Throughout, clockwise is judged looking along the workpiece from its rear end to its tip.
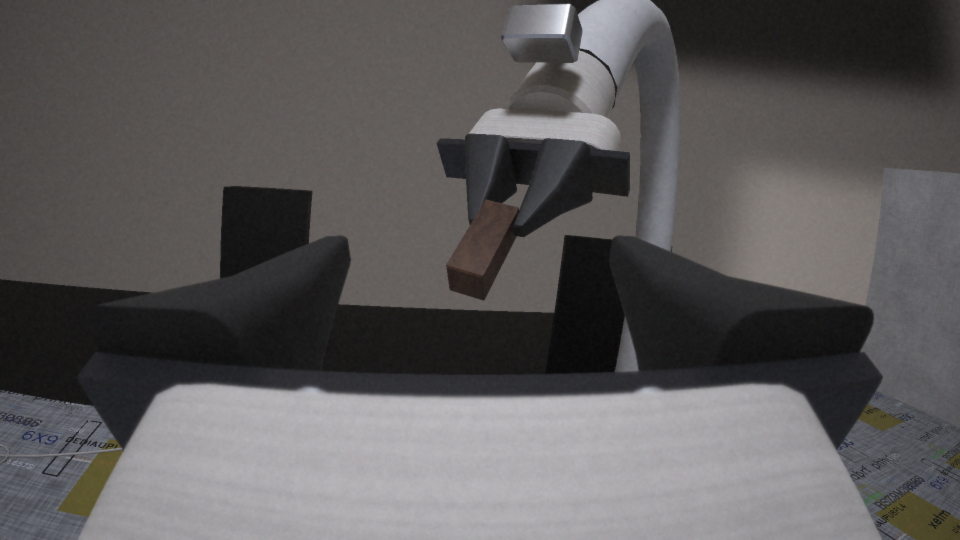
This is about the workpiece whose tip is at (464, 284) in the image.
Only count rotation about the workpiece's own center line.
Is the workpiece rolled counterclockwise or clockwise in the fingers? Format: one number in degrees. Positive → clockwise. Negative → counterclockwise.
-9
